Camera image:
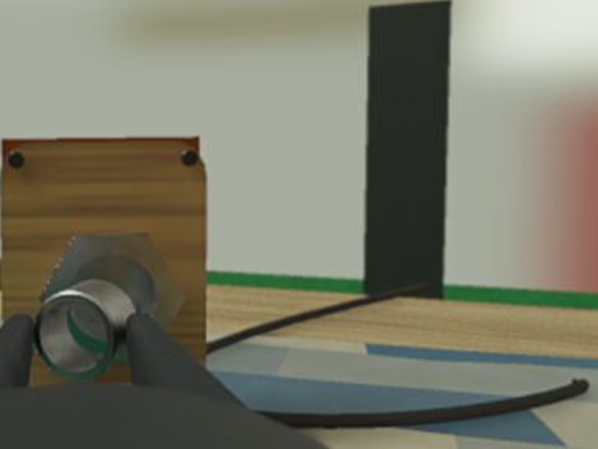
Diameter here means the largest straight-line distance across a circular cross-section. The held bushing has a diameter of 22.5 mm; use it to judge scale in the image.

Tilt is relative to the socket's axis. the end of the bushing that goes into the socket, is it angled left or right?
right

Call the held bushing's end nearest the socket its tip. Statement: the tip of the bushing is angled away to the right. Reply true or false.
true

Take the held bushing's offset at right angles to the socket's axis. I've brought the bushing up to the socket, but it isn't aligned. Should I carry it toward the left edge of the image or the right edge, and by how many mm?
The right edge, 5.5 mm

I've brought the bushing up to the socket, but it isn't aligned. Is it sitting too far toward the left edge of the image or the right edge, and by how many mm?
The left edge, 5.5 mm

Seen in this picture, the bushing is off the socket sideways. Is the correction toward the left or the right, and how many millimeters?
Toward the right, 5.5 mm
